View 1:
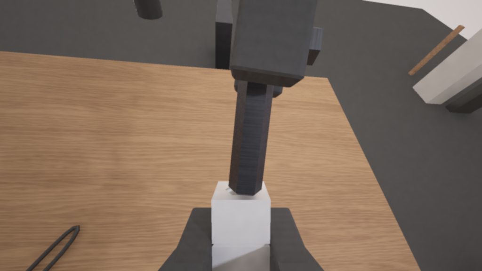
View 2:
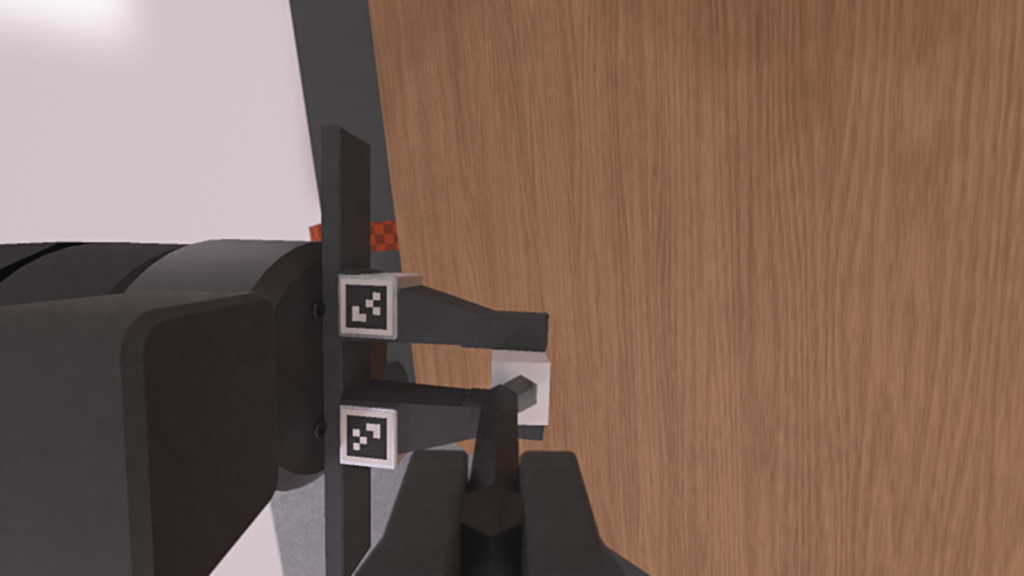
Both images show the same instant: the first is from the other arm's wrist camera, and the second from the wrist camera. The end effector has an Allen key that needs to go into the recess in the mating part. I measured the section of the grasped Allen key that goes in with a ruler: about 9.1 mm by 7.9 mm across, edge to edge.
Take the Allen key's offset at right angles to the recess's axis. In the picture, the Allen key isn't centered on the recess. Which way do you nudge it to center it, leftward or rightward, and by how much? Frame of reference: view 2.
Rightward, 5 mm
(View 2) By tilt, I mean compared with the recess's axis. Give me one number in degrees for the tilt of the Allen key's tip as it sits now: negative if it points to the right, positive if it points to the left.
-2°
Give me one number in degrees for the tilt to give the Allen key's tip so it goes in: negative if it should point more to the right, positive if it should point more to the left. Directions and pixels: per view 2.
+2°
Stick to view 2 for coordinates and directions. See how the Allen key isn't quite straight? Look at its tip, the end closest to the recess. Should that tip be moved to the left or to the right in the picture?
Left
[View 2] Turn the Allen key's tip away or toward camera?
away
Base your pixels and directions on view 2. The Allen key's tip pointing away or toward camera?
toward
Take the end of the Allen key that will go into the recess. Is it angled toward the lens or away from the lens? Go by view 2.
Toward the lens
